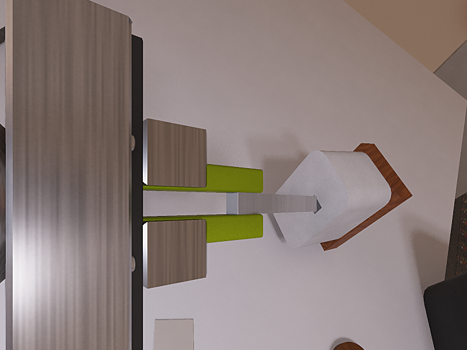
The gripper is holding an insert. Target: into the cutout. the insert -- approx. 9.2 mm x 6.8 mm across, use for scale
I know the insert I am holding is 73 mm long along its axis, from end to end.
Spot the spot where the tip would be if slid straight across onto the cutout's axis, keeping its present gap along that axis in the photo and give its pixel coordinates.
[309, 205]
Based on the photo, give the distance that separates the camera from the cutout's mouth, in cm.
18.6 cm
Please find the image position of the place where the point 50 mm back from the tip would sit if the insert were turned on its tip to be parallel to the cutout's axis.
[243, 211]
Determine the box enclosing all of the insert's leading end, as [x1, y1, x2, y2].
[306, 196, 317, 211]
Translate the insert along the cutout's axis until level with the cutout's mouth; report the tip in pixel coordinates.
[317, 203]
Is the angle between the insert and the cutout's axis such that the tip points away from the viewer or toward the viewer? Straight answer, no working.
away
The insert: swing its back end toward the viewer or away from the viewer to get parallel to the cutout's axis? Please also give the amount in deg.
away, 17.9°
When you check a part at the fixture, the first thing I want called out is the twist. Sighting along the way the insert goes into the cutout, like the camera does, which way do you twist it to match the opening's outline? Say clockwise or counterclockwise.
counterclockwise
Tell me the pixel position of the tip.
[311, 203]
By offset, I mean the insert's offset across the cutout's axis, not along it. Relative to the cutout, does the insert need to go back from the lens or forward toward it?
Back from the lens, 2.3 mm.
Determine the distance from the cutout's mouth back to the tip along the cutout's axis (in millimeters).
4.7 mm
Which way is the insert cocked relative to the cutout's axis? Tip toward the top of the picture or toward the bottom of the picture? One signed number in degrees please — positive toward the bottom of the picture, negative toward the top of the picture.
3.1
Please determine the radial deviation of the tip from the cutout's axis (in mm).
2.4 mm
